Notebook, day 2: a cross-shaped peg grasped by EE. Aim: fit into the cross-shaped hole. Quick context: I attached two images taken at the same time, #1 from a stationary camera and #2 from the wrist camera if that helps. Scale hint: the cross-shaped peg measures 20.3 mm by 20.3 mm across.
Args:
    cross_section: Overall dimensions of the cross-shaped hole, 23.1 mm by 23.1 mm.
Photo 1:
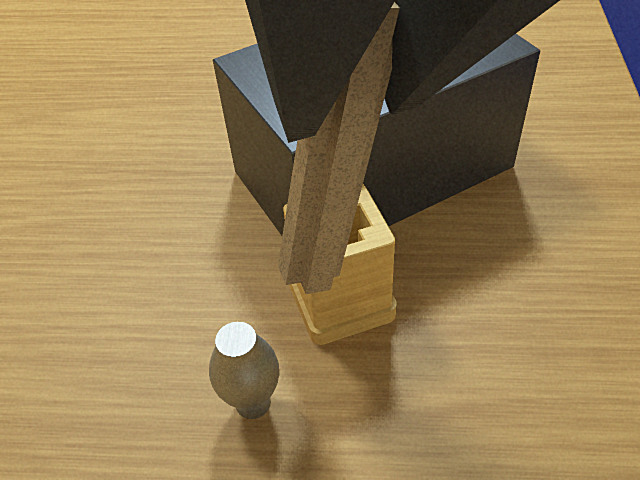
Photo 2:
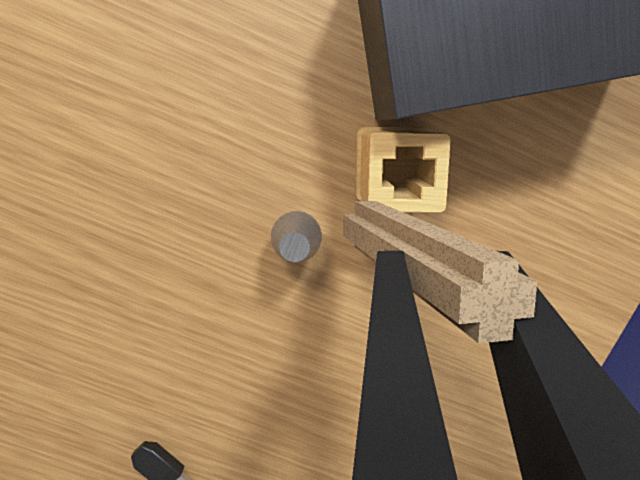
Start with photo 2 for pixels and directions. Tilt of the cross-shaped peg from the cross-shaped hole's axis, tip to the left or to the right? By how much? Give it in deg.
12.6° left
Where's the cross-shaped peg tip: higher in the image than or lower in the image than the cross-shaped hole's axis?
lower
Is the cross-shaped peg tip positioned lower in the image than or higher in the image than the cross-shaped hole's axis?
lower
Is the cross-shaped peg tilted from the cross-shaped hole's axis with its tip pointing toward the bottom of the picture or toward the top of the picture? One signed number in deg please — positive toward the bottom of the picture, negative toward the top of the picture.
0.8
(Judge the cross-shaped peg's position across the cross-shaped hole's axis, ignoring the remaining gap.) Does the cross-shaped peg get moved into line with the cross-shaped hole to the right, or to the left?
right
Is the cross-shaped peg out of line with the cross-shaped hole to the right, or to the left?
left
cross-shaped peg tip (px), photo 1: (308, 271)
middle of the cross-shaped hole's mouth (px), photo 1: (337, 222)
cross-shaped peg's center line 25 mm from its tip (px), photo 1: (319, 219)
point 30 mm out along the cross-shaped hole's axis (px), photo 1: (334, 165)
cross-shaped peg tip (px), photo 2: (365, 224)
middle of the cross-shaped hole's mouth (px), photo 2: (408, 173)
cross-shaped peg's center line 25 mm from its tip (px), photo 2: (384, 235)
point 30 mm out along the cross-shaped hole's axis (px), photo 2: (422, 181)
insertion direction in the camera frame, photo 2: [0.00, -0.22, 0.98]
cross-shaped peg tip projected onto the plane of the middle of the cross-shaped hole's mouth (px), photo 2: (364, 222)
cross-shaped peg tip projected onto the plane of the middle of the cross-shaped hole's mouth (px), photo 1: (309, 278)
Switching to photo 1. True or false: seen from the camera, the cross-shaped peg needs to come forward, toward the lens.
False
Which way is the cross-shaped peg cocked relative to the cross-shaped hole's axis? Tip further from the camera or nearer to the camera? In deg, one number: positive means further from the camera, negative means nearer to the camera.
-4.4
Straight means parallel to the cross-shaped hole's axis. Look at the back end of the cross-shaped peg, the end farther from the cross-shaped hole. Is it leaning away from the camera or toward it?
Away
